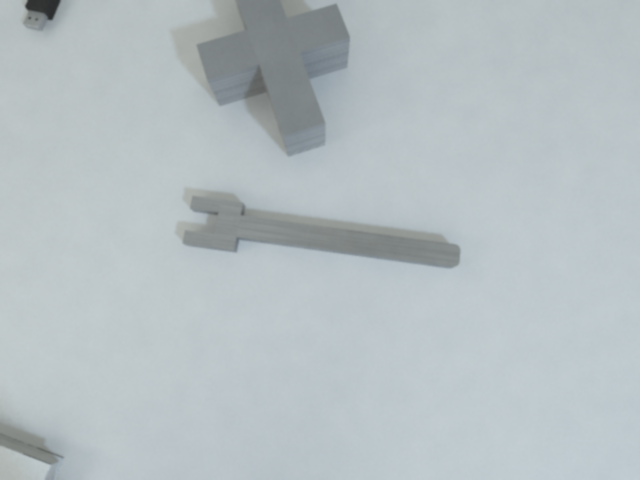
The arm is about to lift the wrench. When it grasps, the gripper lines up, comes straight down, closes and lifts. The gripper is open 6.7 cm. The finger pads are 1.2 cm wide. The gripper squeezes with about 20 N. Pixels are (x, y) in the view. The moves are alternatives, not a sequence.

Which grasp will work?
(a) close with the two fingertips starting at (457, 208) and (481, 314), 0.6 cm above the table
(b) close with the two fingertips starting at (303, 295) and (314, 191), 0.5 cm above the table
(b)

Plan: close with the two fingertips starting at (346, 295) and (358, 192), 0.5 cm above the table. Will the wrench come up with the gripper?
Yes.

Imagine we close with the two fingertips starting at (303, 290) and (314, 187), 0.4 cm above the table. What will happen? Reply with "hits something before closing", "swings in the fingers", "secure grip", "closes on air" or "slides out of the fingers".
secure grip

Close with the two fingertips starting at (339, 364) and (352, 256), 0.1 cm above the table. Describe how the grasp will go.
A finger hits the wrench on the way in.

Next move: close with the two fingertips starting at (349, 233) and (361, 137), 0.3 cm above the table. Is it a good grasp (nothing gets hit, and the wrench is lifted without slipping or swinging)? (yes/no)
no

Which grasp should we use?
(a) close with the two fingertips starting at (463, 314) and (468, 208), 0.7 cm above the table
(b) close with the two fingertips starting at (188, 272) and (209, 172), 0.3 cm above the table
(b)
